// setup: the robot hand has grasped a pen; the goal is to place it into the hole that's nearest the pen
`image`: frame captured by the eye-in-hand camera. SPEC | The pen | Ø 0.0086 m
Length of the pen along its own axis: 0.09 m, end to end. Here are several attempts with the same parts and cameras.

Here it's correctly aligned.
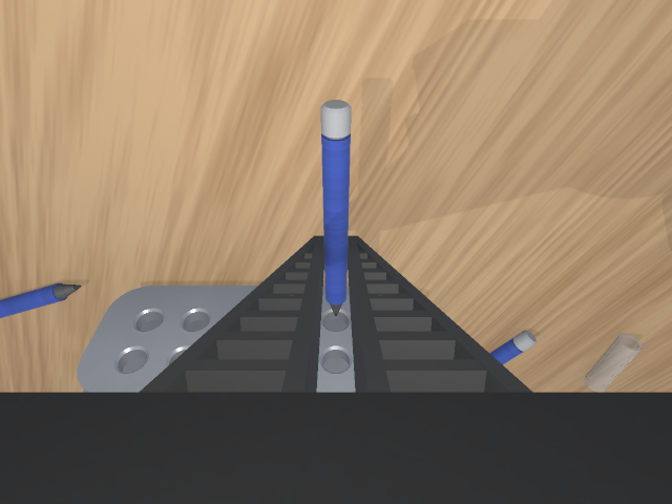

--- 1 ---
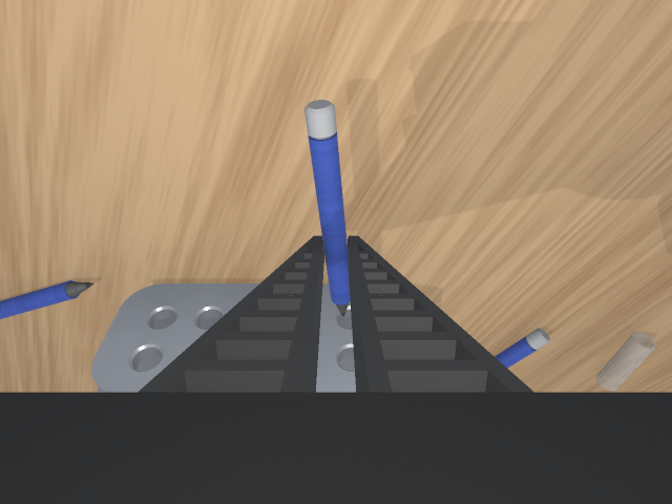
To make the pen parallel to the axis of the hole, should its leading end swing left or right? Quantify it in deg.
Left, 5°
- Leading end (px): [343, 315]
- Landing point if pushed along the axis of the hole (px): [343, 317]
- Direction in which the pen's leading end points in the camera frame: [0.09, 0.75, 0.65]
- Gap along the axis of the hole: 1.1 mm

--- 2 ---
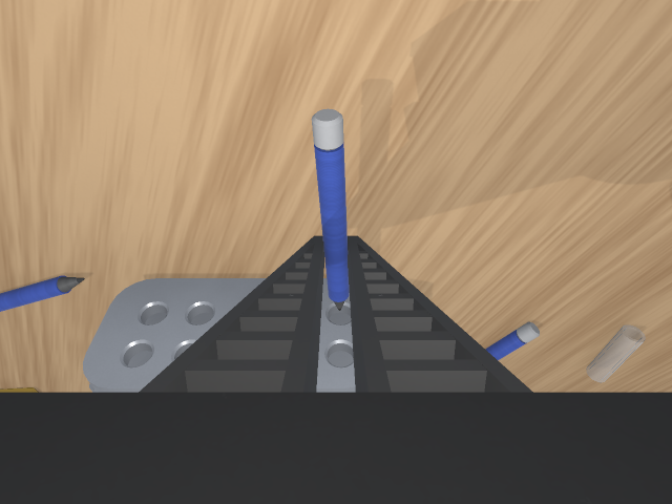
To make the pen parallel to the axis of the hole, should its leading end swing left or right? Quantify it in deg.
Left, 3°
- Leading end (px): [339, 310]
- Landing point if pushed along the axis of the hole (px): [339, 310]
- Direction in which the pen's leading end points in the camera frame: [0.05, 0.69, 0.73]
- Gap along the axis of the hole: 0.2 mm

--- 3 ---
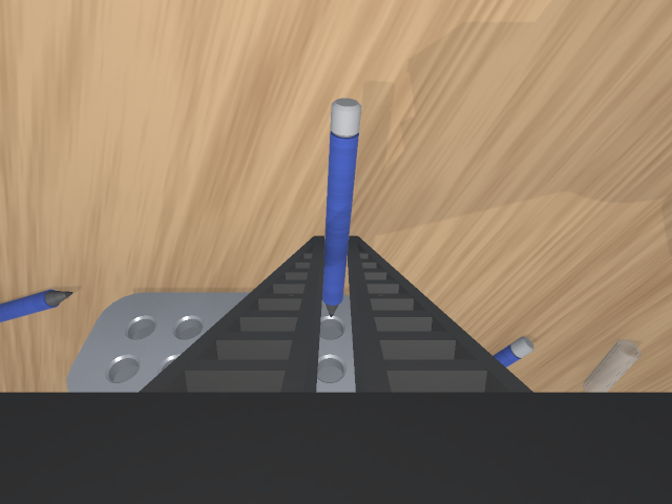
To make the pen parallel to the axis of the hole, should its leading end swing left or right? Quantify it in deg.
Right, 3°
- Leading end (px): [331, 316]
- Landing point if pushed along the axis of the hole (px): [331, 322]
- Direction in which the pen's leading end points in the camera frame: [-0.06, 0.77, 0.64]
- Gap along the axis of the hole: 3.5 mm

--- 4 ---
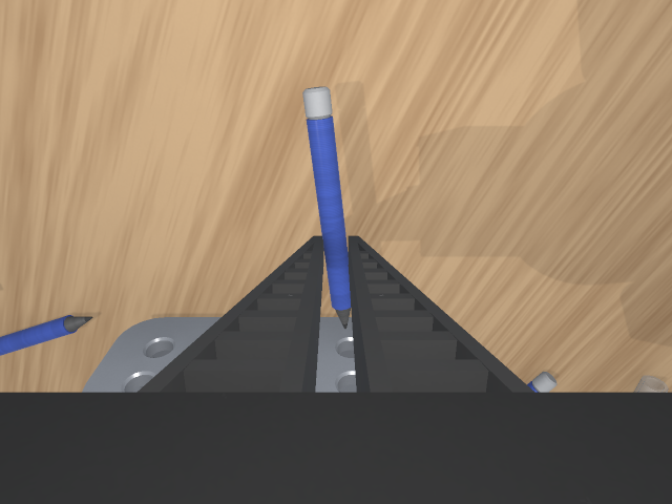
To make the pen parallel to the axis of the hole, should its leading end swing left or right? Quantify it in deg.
Left, 7°
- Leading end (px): [345, 328]
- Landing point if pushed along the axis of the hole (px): [345, 349]
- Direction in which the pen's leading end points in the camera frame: [0.11, 0.90, 0.42]
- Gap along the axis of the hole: 11.2 mm

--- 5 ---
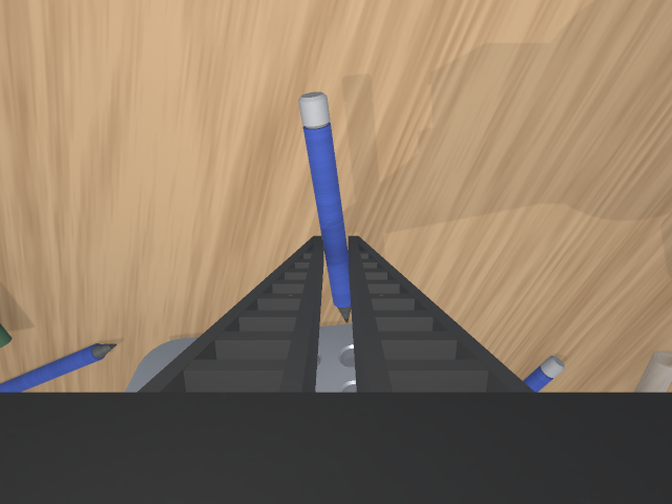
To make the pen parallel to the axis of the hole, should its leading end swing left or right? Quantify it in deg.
0°
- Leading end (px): [346, 322]
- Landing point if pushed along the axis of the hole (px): [351, 355]
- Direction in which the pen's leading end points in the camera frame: [0.13, 0.83, 0.54]
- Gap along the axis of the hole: 19.9 mm

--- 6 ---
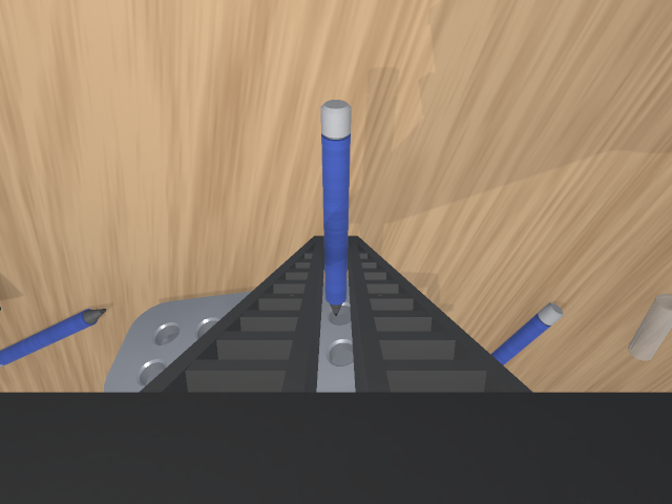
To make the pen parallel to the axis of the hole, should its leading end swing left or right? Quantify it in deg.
Right, 10°
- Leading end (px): [335, 315]
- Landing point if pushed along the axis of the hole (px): [336, 317]
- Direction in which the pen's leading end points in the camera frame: [0.00, 0.75, 0.66]
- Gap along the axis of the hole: 1.6 mm

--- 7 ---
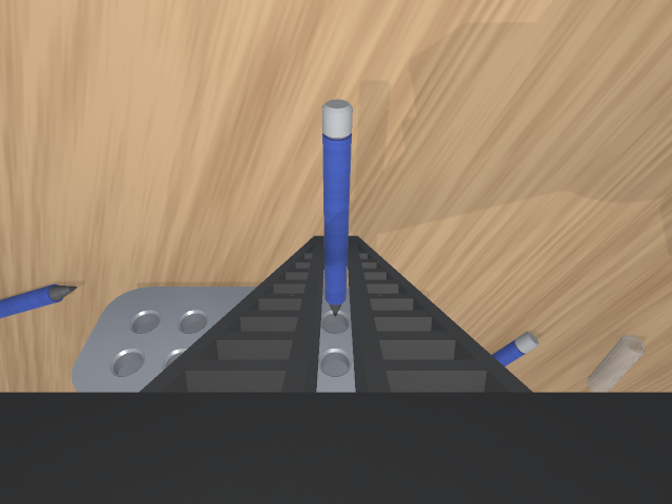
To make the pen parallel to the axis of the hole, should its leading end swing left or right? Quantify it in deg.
0°
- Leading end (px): [335, 315]
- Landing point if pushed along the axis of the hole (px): [335, 317]
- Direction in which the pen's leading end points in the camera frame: [-0.01, 0.75, 0.66]
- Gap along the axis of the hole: 1.2 mm
